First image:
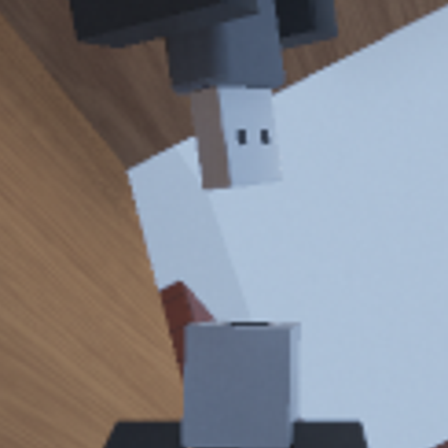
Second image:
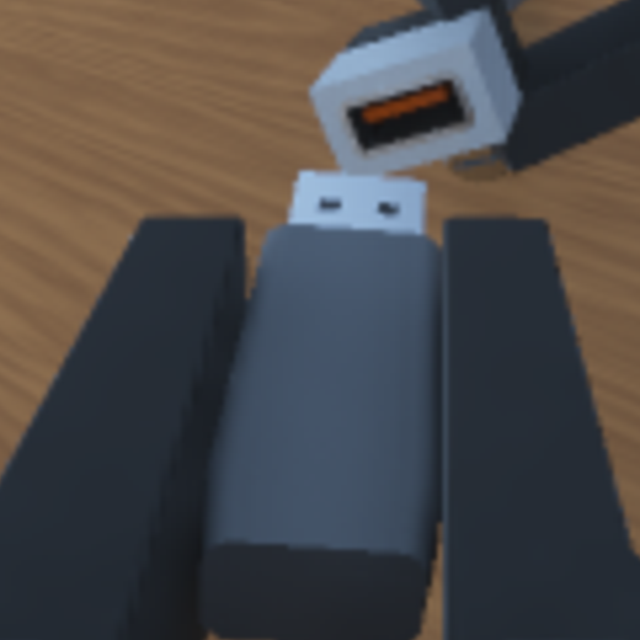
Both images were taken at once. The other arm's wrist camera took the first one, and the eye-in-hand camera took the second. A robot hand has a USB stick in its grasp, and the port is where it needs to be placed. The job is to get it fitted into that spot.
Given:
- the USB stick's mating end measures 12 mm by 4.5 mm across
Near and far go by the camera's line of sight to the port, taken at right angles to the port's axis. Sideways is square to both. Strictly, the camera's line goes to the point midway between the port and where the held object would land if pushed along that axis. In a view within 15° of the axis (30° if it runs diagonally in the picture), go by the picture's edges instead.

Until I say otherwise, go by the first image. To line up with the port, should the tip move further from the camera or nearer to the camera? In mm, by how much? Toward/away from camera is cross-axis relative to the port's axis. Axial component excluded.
nearer, 1.2 mm
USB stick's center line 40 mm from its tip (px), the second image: (320, 531)
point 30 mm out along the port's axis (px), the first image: (255, 79)
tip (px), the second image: (361, 195)
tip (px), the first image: (245, 185)
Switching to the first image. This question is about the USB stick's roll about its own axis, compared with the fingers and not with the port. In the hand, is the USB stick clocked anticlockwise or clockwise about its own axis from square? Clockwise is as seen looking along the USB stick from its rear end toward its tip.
clockwise
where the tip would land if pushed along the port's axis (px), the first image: (240, 323)
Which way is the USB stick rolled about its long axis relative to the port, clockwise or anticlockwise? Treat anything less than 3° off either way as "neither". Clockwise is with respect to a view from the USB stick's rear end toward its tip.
clockwise
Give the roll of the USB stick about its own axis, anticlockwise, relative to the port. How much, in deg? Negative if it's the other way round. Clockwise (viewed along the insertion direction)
-27
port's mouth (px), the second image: (406, 115)
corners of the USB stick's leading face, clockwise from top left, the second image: (299, 169), (425, 179), (421, 220), (296, 210)
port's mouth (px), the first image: (248, 324)
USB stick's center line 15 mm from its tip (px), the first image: (227, 64)
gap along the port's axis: 16.9 mm
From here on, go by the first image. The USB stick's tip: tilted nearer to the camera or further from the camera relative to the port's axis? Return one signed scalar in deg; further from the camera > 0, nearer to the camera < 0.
7
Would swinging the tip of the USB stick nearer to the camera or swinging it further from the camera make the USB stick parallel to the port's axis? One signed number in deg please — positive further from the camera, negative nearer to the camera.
-7
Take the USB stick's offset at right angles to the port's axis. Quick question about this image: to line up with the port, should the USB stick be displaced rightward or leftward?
It should be displaced rightward.
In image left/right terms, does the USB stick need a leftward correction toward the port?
No
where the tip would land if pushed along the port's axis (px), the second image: (400, 127)
